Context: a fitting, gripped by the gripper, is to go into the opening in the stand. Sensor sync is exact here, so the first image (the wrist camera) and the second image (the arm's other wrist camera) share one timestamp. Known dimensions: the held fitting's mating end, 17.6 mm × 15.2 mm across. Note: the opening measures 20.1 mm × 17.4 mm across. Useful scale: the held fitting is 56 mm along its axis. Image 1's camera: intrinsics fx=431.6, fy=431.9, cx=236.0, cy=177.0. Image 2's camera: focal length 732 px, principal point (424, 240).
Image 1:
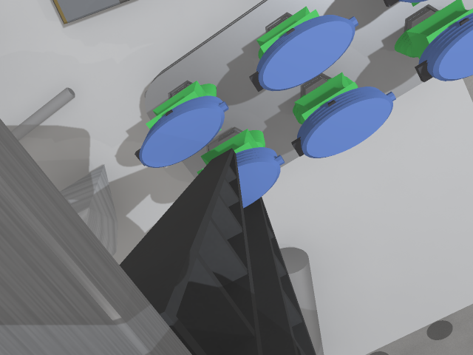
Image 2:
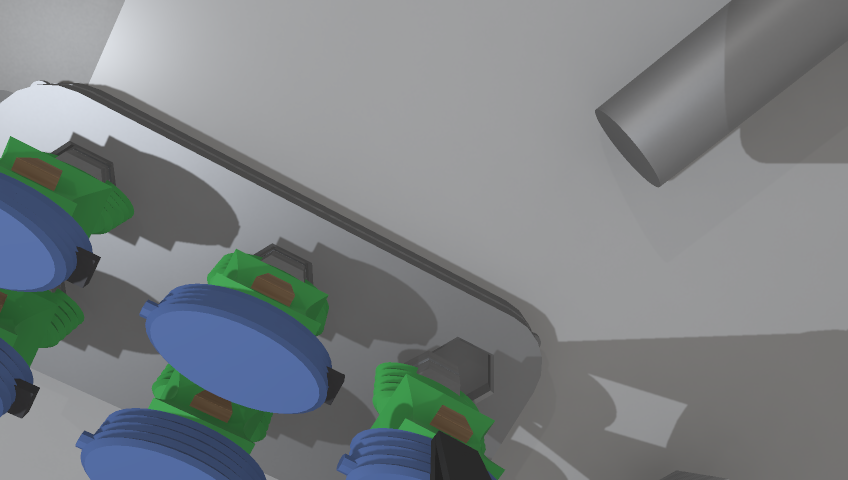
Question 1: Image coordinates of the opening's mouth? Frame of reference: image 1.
(226, 154)
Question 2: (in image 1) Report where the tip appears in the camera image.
(235, 143)
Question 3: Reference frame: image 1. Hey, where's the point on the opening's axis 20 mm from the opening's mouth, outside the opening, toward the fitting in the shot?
(226, 171)
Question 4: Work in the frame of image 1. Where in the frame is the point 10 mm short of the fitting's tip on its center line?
(235, 150)
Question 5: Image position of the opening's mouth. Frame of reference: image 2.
(458, 375)
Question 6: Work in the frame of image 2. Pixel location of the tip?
(427, 379)
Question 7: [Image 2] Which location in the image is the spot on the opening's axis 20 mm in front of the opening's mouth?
(465, 411)
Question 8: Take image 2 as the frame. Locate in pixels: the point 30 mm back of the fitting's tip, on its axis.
(430, 444)
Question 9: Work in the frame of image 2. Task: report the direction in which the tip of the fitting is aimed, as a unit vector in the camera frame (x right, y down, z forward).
[-0.02, -0.29, 0.96]
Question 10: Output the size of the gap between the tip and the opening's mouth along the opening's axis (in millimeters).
3.2 mm
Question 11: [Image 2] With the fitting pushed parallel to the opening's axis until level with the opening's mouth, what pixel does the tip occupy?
(427, 374)
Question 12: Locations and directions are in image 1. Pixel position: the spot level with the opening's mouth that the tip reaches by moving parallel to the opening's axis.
(235, 141)
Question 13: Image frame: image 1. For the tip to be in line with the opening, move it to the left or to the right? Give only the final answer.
Left
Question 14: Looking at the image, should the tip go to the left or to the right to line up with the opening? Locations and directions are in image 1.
Left
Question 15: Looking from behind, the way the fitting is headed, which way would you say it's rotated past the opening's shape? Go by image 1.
Clockwise.
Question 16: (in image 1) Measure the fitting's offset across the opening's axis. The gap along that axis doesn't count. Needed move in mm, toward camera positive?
-6.7 mm
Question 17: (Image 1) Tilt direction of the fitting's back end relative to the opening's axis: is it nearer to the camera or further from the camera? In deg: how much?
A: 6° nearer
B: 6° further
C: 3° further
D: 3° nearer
D
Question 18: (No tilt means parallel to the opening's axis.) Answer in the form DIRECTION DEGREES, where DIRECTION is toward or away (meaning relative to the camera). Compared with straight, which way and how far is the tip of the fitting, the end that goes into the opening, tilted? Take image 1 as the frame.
away 3
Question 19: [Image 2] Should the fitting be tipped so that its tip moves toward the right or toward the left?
Its tip should move toward the left.
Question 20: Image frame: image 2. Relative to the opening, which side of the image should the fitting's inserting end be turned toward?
Left
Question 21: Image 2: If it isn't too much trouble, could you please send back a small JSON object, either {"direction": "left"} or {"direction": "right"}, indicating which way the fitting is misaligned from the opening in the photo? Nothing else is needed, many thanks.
{"direction": "left"}
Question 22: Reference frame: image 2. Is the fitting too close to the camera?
Yes.
